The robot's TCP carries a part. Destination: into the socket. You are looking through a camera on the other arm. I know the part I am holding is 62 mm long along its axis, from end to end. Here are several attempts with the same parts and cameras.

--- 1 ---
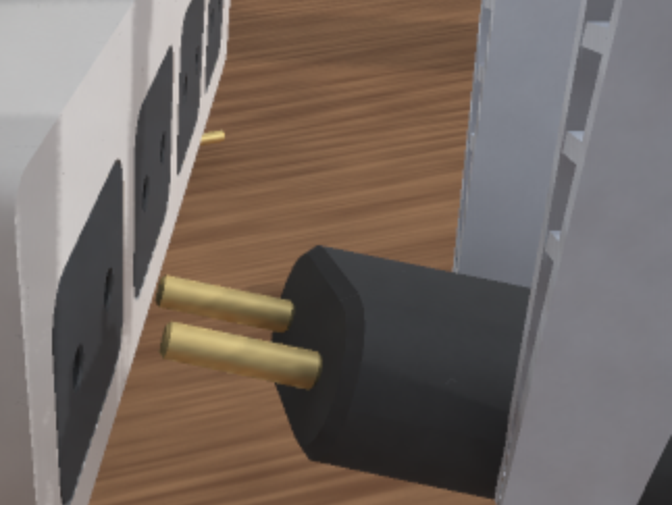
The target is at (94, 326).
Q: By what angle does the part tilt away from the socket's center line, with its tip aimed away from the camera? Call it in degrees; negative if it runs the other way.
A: -13
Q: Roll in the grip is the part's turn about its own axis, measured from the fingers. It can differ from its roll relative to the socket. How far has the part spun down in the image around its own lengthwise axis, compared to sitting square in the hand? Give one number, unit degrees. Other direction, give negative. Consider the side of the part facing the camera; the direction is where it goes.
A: -4
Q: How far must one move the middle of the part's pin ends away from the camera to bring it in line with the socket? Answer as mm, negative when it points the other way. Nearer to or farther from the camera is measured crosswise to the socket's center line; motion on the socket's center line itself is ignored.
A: 3.4
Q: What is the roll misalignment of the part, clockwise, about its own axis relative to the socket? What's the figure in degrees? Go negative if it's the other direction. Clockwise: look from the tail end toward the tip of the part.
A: 15

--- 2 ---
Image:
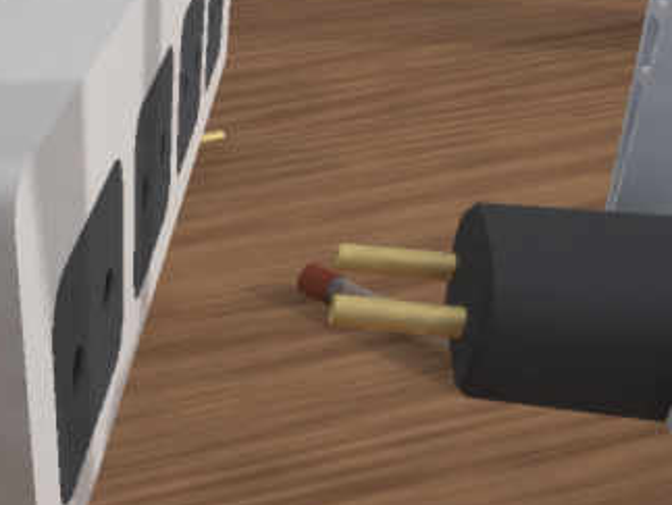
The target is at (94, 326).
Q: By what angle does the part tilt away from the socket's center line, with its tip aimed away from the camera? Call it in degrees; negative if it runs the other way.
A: 2
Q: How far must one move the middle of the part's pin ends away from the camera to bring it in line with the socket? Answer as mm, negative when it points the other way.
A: -30.2
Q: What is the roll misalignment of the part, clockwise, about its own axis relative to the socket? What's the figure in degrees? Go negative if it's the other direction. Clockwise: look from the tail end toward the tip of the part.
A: 5

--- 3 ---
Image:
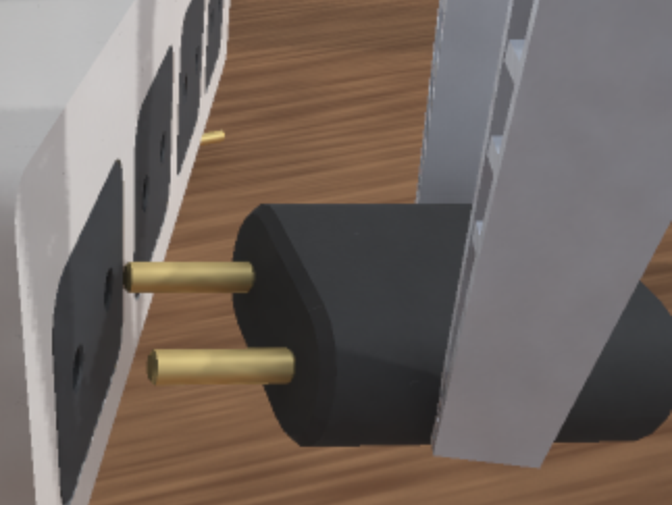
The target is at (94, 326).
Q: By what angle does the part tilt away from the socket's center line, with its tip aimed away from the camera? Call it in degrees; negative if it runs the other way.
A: -20
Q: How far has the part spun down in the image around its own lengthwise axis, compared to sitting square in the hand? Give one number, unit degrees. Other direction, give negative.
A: 4
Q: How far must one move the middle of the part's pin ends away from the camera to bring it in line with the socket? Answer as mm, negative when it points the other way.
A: -2.0
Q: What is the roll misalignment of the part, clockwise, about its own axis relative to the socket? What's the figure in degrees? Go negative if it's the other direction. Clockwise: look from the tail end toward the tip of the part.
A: -5

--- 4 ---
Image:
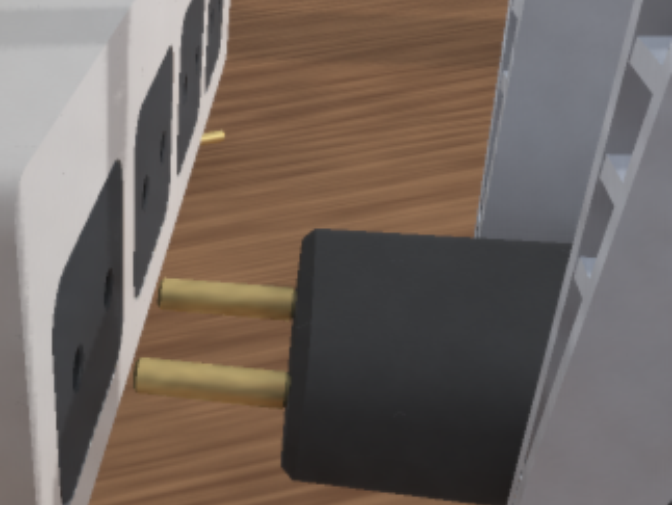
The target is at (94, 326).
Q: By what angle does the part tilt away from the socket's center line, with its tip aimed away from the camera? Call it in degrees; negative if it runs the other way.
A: 0
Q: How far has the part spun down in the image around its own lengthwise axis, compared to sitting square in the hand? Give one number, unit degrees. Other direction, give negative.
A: 0
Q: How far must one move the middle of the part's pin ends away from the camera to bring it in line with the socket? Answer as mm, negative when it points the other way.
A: 0.0
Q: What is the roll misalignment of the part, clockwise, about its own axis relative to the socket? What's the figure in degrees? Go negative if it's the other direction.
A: 0

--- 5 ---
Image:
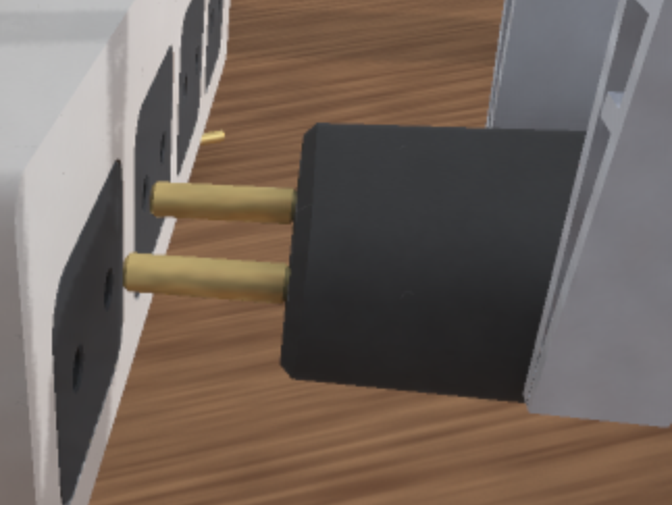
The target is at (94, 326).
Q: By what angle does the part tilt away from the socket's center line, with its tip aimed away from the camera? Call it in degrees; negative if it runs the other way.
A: 0
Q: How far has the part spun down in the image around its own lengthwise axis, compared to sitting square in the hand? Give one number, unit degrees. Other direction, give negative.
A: 0
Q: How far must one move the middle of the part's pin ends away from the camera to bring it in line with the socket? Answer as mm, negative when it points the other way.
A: 6.1
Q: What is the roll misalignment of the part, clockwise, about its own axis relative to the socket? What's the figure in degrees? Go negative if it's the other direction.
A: 0

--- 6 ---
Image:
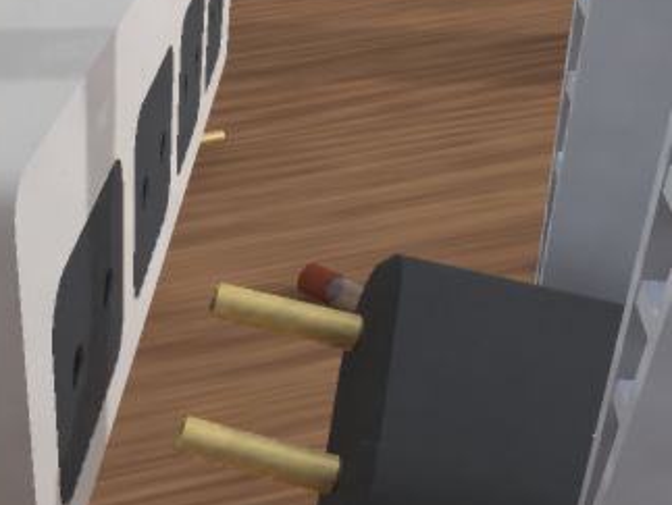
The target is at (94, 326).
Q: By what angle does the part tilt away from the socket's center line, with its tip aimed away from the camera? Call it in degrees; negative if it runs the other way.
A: -5
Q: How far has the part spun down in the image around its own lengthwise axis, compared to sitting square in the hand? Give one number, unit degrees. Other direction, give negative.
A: 22
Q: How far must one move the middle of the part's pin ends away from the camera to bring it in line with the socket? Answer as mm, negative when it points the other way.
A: 8.3
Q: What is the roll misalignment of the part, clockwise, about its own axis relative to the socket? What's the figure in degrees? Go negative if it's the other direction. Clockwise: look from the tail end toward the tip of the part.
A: -23

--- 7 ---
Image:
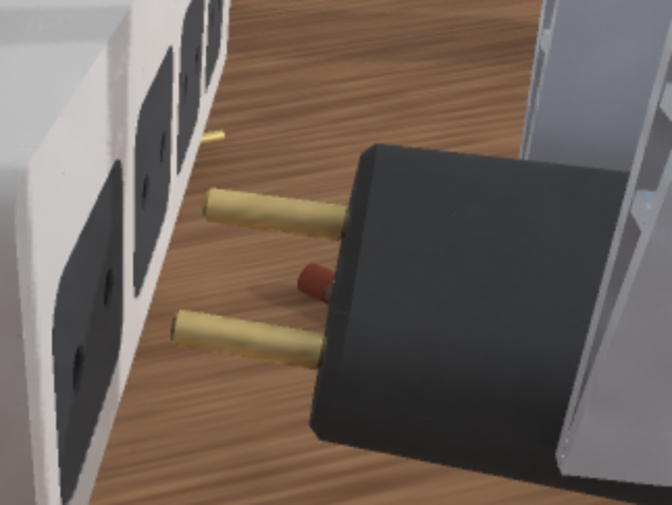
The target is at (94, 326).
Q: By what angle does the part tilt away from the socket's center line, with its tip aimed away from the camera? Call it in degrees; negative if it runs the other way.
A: 1
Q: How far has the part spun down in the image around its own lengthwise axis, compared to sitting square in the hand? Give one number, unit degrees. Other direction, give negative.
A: 26
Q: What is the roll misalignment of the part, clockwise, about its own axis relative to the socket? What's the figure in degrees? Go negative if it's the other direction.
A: -25

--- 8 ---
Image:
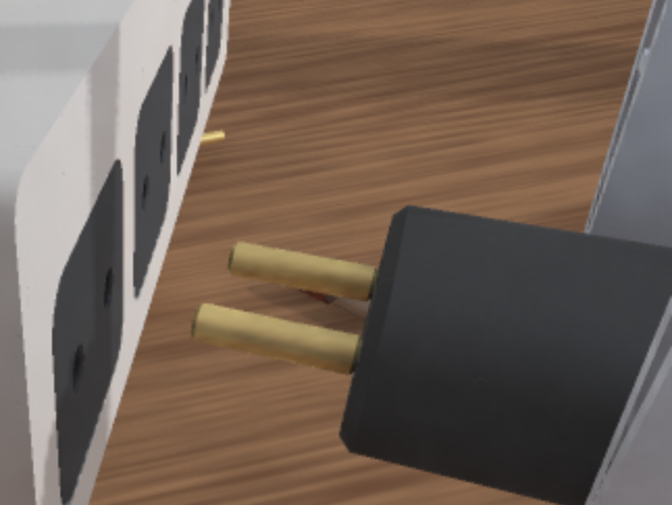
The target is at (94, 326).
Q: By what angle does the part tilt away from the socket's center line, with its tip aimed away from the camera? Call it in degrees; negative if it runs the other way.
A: 5
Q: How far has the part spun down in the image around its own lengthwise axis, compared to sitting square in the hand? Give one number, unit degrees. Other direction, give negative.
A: -5
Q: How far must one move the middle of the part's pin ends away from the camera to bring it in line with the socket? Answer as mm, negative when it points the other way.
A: 4.1
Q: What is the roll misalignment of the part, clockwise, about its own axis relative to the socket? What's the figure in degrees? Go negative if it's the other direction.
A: 6
